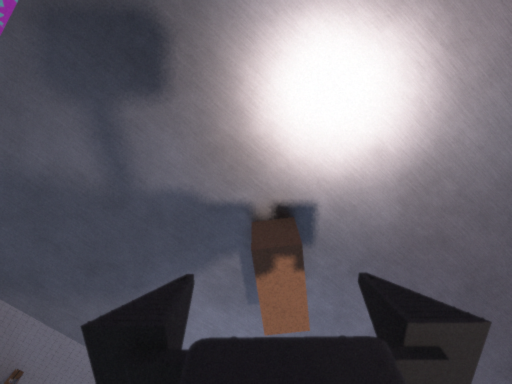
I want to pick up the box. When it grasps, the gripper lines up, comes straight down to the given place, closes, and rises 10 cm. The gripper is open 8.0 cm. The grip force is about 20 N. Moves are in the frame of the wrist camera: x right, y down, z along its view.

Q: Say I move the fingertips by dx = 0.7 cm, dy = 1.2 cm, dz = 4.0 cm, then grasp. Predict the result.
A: The fingers miss it, and close on air.

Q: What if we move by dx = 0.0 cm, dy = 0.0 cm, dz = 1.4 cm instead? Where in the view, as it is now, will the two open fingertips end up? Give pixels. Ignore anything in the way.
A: (199, 271) and (349, 269)

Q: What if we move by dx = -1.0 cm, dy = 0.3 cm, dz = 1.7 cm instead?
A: (182, 276) and (330, 274)

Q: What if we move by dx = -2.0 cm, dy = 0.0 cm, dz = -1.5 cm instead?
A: (140, 288) and (323, 286)

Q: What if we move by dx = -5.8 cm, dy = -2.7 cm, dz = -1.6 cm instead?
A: (52, 227) and (236, 225)
